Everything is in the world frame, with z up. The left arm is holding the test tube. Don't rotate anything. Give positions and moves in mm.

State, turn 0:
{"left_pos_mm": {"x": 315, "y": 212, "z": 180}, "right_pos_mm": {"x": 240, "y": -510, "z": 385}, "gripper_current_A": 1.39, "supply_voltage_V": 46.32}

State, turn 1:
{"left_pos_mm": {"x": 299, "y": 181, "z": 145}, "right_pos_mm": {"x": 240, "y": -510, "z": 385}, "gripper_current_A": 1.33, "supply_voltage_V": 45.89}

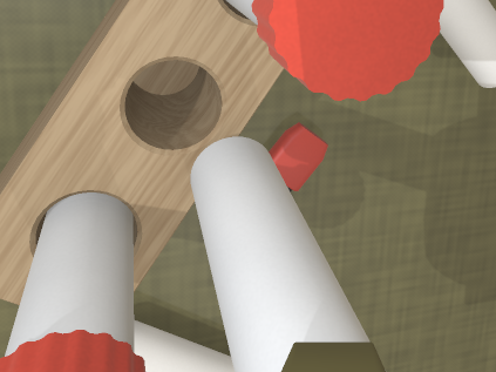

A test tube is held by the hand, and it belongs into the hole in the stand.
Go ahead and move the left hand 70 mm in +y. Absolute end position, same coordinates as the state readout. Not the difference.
{"x": 299, "y": 251, "z": 145}
